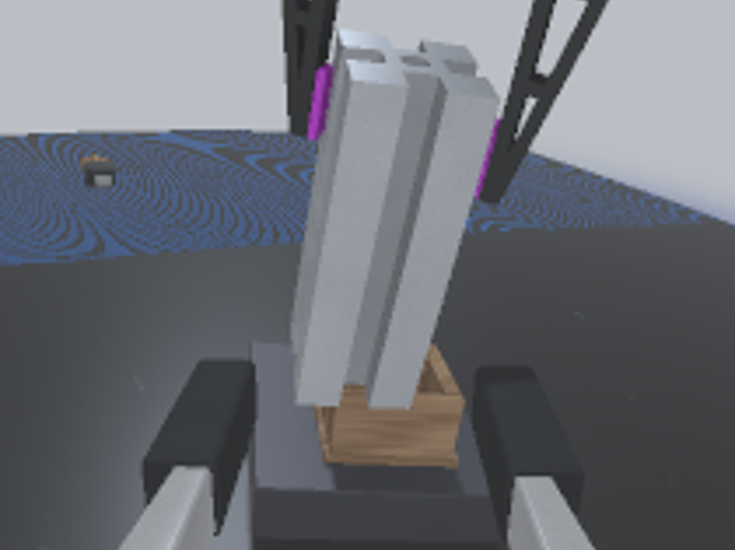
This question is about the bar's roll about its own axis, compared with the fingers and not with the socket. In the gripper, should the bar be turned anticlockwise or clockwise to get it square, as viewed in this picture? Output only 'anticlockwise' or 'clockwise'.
clockwise
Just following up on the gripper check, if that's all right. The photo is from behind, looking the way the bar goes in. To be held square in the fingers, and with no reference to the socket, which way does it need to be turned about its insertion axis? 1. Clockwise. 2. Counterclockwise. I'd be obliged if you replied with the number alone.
1
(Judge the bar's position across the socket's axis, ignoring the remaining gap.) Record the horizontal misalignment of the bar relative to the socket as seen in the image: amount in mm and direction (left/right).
12.6 mm left
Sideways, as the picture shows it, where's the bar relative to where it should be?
Too far left
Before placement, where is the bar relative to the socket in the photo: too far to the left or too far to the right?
It's too far to the left.
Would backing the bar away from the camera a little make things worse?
No
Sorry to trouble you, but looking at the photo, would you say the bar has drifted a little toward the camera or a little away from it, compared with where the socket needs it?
toward
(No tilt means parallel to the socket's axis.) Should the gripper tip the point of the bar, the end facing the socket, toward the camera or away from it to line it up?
Toward the camera
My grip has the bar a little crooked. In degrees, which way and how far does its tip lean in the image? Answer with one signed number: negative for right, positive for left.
4°
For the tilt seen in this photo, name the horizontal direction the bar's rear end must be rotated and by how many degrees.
Left, 4°
